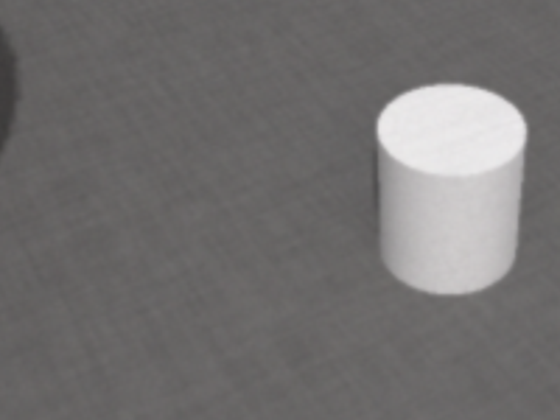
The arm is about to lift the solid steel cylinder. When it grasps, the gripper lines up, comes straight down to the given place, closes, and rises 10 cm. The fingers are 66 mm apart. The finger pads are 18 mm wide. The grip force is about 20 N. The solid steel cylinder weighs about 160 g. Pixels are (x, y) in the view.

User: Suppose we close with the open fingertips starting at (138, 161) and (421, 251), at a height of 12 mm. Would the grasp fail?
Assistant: Yes
